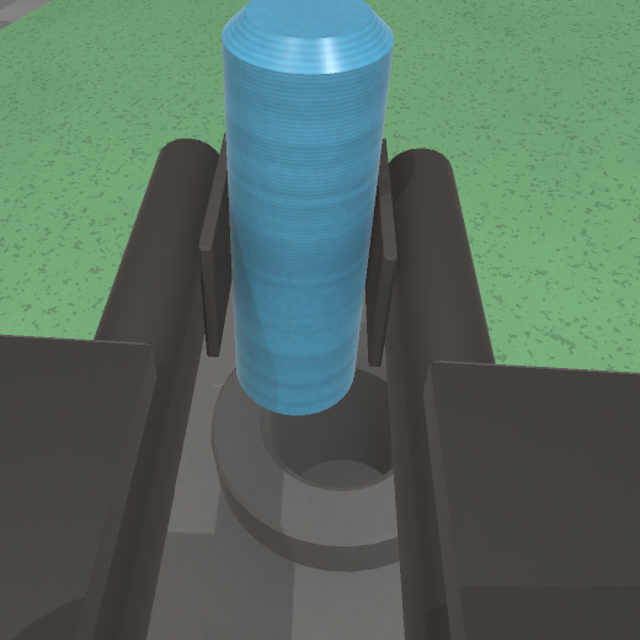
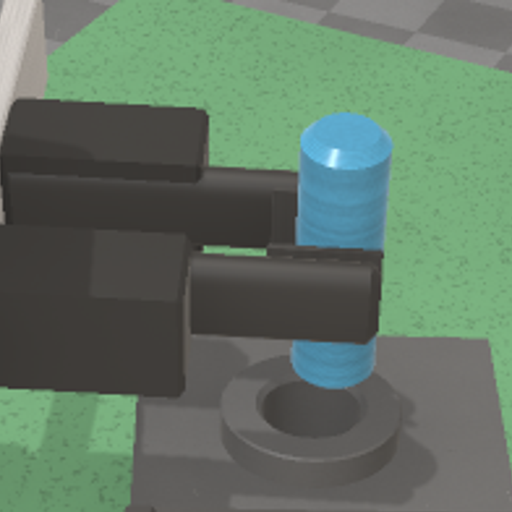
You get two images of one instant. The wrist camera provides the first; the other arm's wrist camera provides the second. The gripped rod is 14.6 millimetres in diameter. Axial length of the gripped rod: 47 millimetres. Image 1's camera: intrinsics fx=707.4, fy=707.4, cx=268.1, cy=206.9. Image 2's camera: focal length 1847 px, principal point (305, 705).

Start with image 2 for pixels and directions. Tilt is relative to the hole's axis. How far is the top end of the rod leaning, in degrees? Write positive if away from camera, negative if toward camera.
-5°

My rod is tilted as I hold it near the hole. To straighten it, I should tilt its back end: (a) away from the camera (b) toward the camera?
a

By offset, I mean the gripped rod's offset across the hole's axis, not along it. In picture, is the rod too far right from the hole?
Yes

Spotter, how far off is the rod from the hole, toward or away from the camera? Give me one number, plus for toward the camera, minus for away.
-5.4 mm

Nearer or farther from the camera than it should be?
farther
